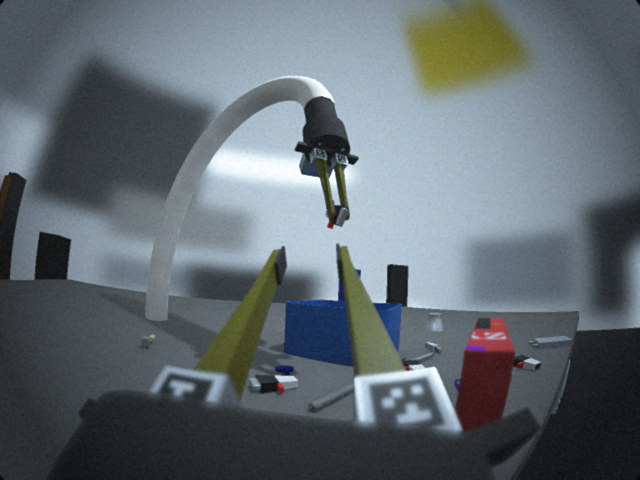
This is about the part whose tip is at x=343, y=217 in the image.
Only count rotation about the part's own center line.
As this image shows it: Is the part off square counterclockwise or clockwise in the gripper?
Clockwise
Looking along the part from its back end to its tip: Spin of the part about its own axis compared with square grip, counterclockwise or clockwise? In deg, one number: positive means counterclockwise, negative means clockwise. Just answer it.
9.7
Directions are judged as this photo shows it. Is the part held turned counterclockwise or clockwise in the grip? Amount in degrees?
Clockwise, 9.7 deg
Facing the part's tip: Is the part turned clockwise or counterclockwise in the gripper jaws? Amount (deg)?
Clockwise, 9.7 deg
